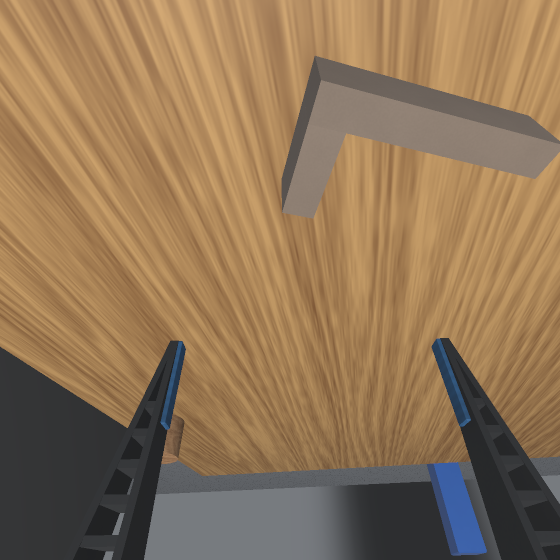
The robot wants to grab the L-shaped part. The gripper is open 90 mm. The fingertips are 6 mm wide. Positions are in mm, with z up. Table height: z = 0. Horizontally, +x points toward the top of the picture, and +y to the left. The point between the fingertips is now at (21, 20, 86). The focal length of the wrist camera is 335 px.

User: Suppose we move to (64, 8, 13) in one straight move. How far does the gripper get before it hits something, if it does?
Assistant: About 72 mm

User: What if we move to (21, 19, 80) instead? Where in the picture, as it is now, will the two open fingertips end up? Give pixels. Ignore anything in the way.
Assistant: (191, 332) and (432, 329)

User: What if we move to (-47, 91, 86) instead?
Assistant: (74, 415) and (250, 413)

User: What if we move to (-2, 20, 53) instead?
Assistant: (207, 311) and (395, 309)

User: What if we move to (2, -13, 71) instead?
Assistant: (277, 339) and (484, 336)

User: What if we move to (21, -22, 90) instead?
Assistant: (301, 355) and (556, 352)

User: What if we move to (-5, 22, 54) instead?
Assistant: (204, 316) and (391, 314)

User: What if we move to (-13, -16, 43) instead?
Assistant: (283, 308) and (454, 306)
